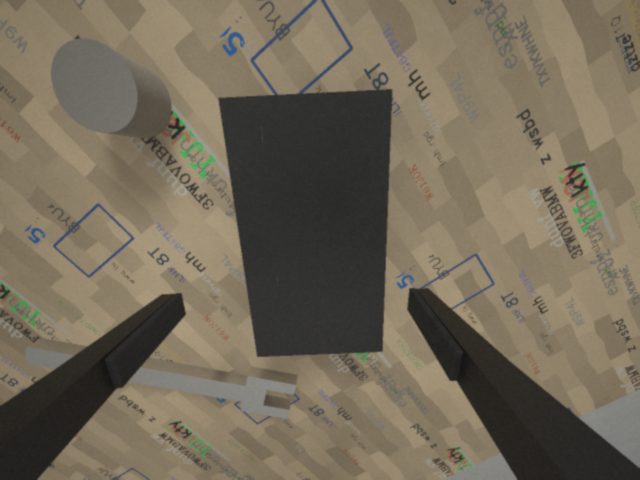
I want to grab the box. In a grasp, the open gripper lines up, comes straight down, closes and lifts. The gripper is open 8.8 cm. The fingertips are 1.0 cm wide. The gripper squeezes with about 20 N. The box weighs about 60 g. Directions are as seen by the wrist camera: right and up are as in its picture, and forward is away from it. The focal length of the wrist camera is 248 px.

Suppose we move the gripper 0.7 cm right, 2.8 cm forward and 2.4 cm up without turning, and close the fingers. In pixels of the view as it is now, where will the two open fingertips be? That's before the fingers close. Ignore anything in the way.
[227, 242] and [401, 239]

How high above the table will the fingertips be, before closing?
1.8 cm

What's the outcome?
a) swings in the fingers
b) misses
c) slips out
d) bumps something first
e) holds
e
